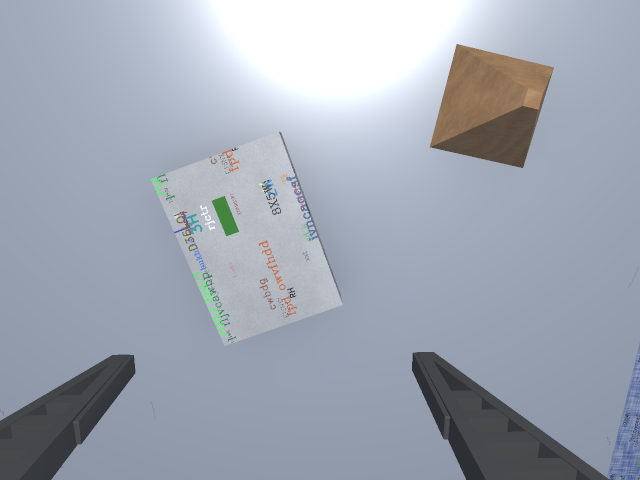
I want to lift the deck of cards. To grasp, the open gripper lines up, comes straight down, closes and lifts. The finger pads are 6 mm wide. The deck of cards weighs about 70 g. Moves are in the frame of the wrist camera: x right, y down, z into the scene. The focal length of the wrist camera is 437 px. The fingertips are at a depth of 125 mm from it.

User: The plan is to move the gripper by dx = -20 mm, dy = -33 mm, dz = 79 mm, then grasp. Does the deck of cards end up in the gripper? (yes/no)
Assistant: yes

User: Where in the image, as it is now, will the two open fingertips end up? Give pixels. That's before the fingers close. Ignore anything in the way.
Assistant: [163, 244] and [333, 243]

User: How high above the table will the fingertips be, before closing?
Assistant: 13 mm

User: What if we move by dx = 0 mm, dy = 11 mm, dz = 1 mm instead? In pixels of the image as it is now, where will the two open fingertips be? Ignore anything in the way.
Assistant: [137, 400] and [411, 397]

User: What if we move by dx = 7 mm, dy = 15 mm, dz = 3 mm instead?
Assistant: [161, 412] and [432, 408]

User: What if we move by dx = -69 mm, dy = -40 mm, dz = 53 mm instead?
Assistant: [20, 229] and [216, 228]

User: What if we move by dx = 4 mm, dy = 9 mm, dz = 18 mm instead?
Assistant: [170, 376] and [412, 373]

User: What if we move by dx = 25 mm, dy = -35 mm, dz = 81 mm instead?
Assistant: [260, 241] and [428, 240]

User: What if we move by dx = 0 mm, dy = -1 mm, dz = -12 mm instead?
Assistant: [114, 374] and [421, 370]

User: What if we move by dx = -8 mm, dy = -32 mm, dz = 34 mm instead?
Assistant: [151, 249] and [370, 248]

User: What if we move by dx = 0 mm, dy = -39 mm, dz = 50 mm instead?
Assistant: [188, 231] and [385, 230]
